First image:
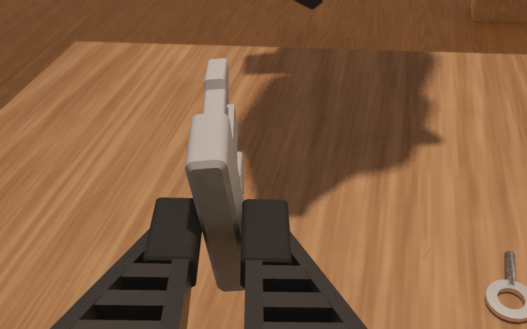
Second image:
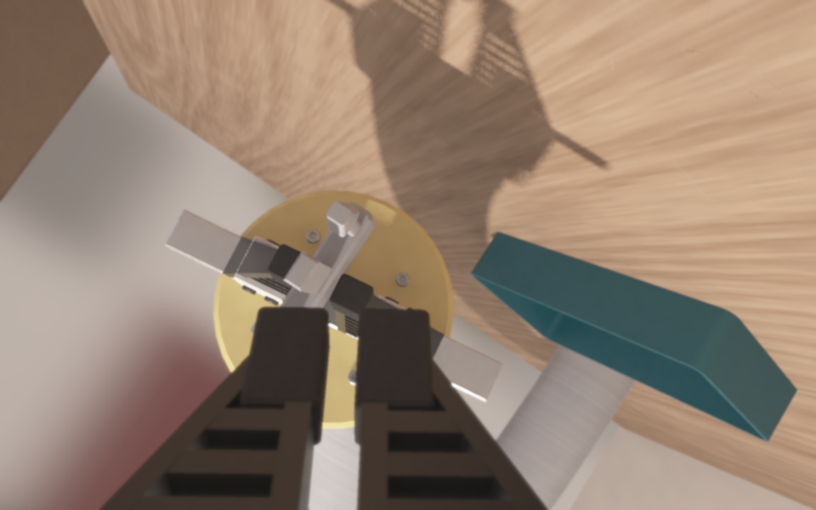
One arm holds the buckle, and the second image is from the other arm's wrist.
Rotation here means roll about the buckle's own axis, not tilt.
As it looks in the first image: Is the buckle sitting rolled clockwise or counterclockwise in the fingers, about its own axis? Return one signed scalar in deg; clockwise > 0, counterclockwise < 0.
-7
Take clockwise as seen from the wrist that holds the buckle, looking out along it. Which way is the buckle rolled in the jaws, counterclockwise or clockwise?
Counterclockwise
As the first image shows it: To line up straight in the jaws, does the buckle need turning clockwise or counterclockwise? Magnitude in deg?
Clockwise, 7 deg
